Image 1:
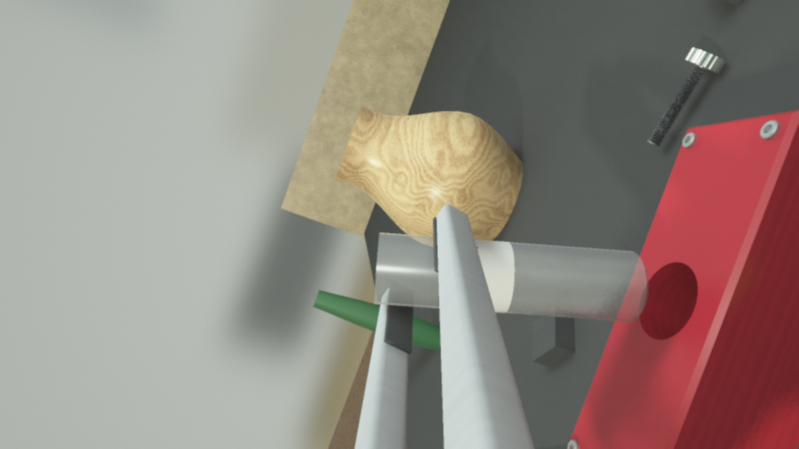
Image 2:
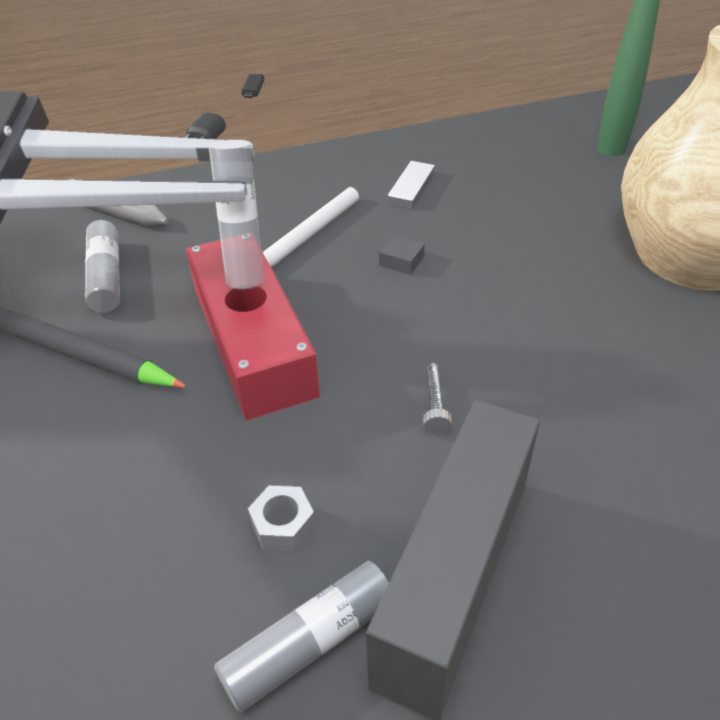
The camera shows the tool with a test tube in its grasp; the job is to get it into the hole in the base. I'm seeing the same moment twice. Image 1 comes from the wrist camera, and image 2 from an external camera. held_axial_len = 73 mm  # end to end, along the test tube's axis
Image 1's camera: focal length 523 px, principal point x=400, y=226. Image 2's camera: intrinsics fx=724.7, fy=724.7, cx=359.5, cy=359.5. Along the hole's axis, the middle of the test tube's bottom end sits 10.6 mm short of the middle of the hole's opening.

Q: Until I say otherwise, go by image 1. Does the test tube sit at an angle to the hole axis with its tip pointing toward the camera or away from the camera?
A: Toward
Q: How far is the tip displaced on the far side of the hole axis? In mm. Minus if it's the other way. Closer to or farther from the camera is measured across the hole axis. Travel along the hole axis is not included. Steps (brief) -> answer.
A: Image 1: tip at x=632, y=286, hole at x=666, y=300
Image 2: tip at x=245, y=282, hole at x=245, y=298
Let g be the gap along the axis, d the offset away from image 1's camera, and s the offset downward in image 1
s ≈ -0.4 mm
In image 1 it looks 9.3 mm out along the axis: 0.81 g + 0.59 d = 9.3
In image 2 it looks 1.2 mm across the axis (right is positive): 0.99 d - 0.14 s = 1.2
Solving: g = 10.6 mm, d = 1.2 mm
Answer: 1.2
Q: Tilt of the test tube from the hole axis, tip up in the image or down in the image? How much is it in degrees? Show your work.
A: Tip at x=632, y=286
50 mm back along its center line: x=458, y=273
If it were straight, that would be at x=472, y=228
The difference has a component of 48.8 px down in the image
At about 3.61 px/mm, that's 48.8 / 3.61 = 13.5 mm
Its back end leans asin(13.5 / 50) = 16° that way, so its tip points up in the image
Answer: Up, 16 degrees
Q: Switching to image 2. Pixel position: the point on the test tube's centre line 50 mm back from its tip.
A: x=234, y=190
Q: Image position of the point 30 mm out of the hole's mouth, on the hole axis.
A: x=237, y=253
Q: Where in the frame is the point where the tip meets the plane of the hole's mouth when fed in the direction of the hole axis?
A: x=247, y=298
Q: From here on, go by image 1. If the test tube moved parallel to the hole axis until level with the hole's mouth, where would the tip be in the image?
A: x=664, y=298
